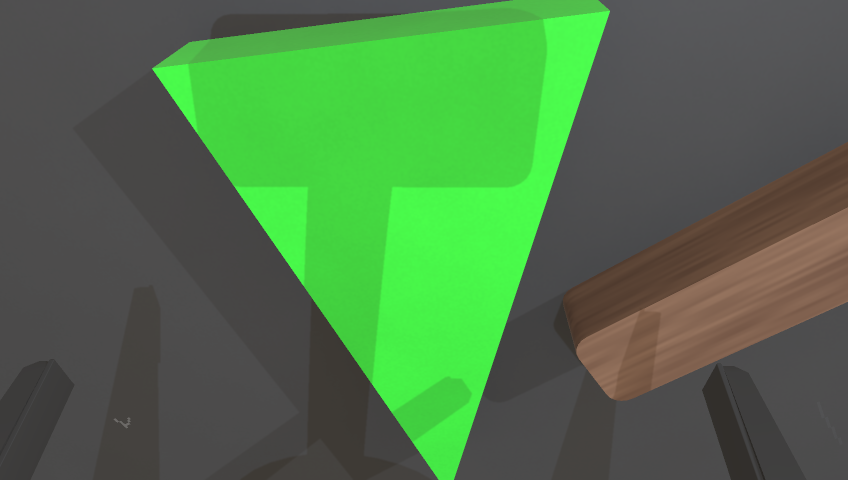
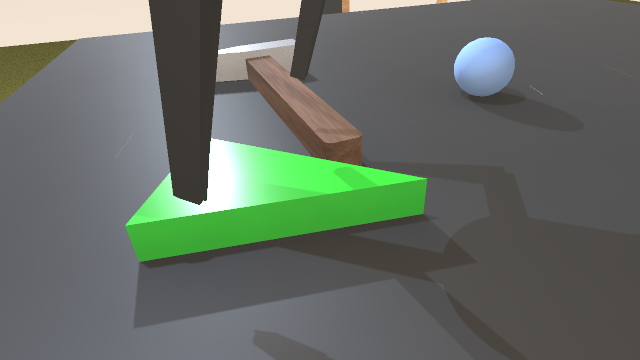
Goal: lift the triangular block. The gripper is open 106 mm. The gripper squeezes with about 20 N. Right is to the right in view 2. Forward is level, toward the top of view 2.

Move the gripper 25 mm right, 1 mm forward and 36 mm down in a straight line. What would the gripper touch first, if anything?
The hammer
